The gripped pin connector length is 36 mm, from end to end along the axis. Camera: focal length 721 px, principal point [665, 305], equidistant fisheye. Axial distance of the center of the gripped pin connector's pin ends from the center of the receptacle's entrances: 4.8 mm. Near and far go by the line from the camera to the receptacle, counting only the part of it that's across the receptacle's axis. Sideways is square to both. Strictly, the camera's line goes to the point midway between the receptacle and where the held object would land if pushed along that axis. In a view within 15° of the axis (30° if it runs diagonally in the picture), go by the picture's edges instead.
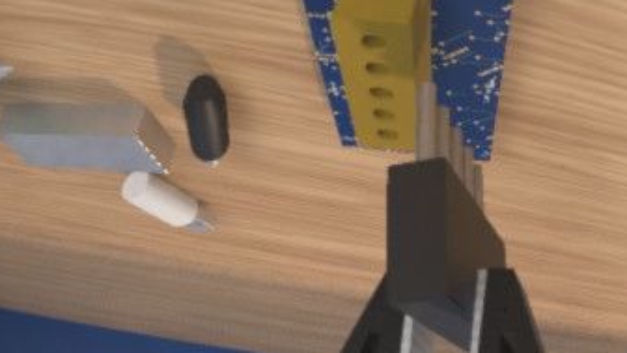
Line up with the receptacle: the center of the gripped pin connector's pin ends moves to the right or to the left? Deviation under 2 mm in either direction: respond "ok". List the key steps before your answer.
Leading end at [453, 131], receptacle at [380, 94]
Gap along the axis ≈ 4.8 mm
Pushed straight in, it lands at [457, 108]
Its miss has a component of 78.1 px to the right
Scale that way ≈ 5.49 px/mm
Offset = 78.1 / 5.49 = 14.2 mm
=> Left
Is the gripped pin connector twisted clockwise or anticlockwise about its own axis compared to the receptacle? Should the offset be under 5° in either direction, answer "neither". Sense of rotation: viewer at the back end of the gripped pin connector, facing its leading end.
Anticlockwise
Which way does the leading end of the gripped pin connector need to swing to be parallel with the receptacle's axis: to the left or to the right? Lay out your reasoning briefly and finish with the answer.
Leading end at [453, 131]
30 mm back along its center line: [457, 295]
If it were straight, that would be at [429, 294]
The difference has a component of 26.9 px to the right
At about 6.02 px/mm, that's 26.9 / 6.02 = 4.5 mm
Its back end leans asin(4.5 / 30) = 9° that way, so its leading end points to the left
=> Right
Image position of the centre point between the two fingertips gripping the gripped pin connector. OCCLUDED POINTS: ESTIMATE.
[458, 282]
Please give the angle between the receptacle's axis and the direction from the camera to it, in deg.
61
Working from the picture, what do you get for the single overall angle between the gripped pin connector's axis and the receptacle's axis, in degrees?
9
